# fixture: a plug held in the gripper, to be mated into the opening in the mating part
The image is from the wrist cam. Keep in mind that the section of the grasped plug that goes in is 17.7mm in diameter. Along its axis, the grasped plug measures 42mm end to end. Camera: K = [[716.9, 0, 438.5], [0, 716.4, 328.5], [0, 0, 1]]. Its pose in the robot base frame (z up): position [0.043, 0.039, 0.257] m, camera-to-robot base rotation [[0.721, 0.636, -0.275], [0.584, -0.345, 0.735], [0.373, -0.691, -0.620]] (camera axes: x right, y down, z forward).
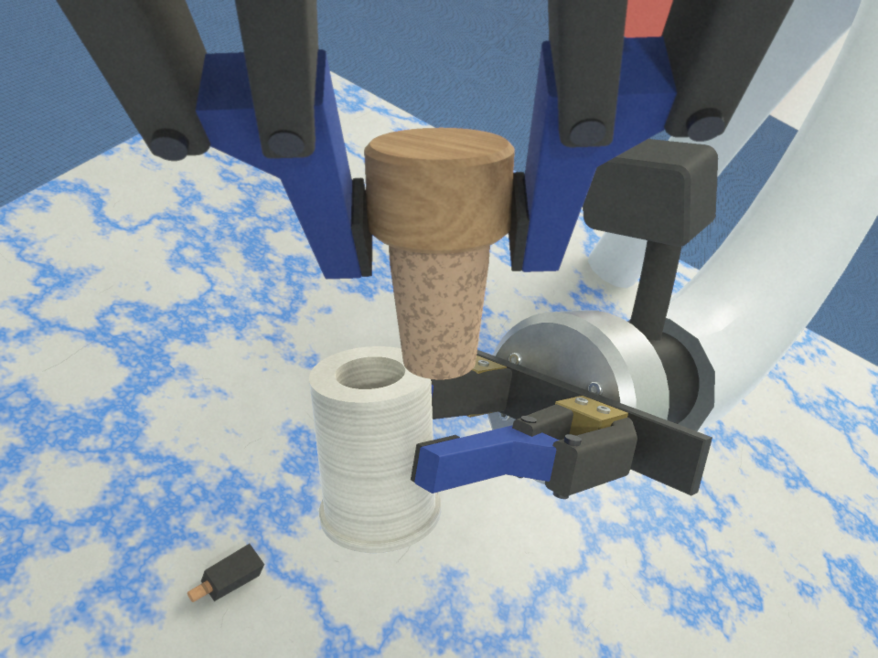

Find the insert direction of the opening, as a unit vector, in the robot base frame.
[0.49, 0.00, -0.87]
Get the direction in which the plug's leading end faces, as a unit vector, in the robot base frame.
[0.44, 0.03, -0.90]
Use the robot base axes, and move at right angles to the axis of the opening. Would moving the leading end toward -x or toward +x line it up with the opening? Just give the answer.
-x
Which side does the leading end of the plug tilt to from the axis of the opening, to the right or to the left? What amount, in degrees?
1° left
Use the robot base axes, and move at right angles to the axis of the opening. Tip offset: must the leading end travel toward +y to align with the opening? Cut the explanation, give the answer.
yes
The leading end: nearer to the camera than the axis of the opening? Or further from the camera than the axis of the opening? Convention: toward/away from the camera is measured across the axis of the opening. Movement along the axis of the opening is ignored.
nearer
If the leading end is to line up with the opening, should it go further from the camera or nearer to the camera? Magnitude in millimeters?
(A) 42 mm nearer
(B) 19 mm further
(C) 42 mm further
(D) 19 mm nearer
C
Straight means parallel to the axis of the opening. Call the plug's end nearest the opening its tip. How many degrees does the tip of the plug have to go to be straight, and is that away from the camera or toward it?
4°, toward the camera
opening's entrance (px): (370, 372)
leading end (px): (439, 360)
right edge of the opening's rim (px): (405, 370)
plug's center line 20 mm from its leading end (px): (439, 263)
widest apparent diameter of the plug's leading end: 72 px
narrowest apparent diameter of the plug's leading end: 36 px
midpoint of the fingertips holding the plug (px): (441, 251)
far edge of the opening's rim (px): (370, 356)
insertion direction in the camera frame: [0.03, 0.91, 0.41]
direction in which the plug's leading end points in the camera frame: [0.00, 0.89, 0.46]
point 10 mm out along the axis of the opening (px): (367, 337)
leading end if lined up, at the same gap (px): (363, 287)
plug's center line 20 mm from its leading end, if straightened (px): (436, 261)
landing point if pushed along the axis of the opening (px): (442, 462)
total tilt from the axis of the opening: 4°
